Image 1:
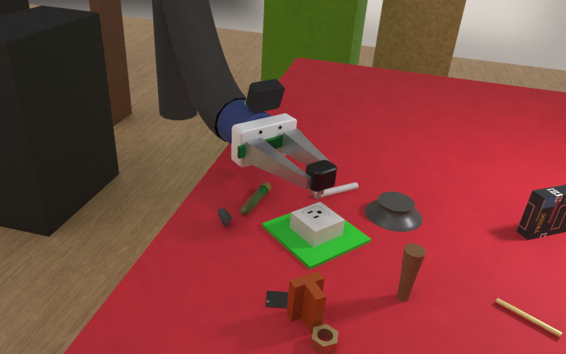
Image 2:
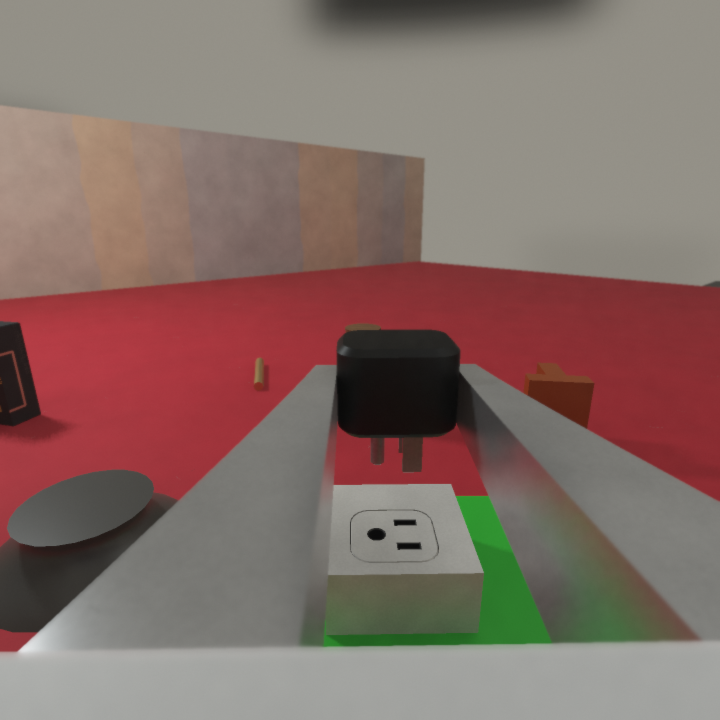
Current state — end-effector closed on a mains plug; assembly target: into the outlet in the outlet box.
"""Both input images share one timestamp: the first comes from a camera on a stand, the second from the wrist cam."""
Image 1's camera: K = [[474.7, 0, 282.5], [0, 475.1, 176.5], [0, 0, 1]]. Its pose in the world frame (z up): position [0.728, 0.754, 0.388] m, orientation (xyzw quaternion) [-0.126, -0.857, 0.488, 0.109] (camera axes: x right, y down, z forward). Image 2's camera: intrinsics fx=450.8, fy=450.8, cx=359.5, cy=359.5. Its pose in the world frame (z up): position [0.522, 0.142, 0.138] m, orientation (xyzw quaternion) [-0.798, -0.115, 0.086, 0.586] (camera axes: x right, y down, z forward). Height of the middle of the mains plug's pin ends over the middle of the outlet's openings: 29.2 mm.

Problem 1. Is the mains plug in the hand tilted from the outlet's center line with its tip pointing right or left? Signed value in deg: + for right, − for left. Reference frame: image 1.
-0.2
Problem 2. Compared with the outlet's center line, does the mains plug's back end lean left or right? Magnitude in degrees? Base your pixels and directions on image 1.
Right, 0.2 degrees
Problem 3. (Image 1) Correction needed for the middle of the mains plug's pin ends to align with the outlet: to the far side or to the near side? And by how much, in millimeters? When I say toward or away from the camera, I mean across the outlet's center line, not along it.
Far side, 0.1 mm
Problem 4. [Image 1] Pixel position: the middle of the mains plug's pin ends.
(318, 195)
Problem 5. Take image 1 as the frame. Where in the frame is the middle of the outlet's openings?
(316, 213)
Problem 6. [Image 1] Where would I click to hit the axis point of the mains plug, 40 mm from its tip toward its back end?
(321, 168)
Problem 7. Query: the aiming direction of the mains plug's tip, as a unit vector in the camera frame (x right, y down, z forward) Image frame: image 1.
[-0.07, 0.86, 0.50]
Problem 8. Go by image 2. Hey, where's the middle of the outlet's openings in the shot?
(392, 533)
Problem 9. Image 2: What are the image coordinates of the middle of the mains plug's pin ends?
(394, 461)
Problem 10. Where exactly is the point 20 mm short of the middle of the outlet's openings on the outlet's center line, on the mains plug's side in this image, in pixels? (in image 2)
(393, 485)
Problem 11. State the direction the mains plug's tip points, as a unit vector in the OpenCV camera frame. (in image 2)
[0.01, 0.95, 0.30]
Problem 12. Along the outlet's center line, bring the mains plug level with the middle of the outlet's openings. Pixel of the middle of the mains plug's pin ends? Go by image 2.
(392, 533)
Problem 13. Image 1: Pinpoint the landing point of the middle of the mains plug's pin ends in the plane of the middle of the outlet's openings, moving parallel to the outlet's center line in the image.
(316, 213)
